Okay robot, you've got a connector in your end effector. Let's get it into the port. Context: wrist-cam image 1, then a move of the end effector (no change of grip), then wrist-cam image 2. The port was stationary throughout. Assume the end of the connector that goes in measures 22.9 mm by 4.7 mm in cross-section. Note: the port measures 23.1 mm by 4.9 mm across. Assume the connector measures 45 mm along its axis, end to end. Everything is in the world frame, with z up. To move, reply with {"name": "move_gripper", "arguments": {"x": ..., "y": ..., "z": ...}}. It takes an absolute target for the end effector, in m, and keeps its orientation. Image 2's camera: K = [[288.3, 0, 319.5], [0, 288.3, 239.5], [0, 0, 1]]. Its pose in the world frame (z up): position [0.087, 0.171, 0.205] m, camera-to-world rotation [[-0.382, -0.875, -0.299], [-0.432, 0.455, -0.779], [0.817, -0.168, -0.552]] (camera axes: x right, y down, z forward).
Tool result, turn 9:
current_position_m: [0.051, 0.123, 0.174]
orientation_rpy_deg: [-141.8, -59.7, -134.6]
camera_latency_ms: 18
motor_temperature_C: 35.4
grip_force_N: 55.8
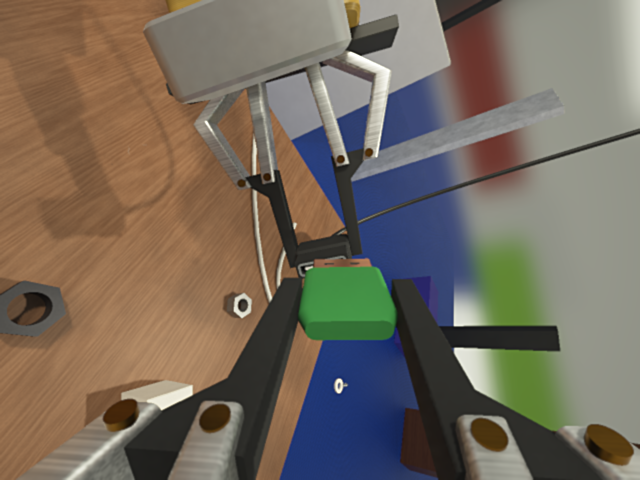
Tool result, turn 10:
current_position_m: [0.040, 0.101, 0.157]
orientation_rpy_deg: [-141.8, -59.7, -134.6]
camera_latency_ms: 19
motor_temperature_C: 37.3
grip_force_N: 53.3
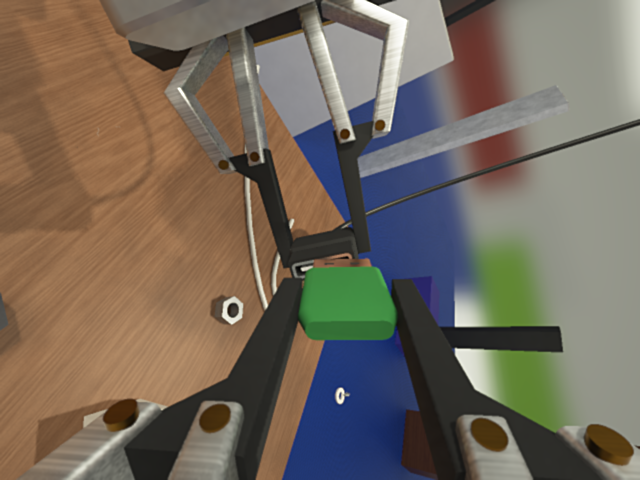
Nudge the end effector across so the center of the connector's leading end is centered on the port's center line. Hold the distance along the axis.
{"name": "move_gripper", "arguments": {"x": 0.042, "y": 0.104, "z": 0.150}}

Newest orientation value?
[-141.8, -59.7, -134.6]
